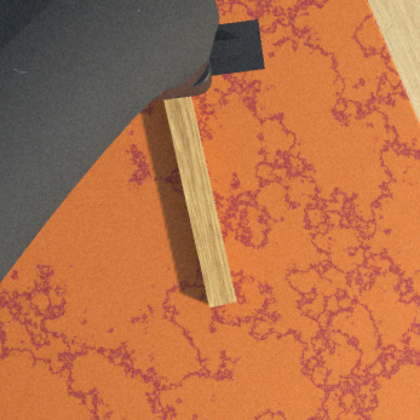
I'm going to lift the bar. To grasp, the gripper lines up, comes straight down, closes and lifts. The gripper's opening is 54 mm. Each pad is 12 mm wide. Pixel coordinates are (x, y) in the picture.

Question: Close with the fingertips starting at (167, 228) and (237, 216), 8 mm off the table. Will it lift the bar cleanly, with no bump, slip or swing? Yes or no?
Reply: Yes
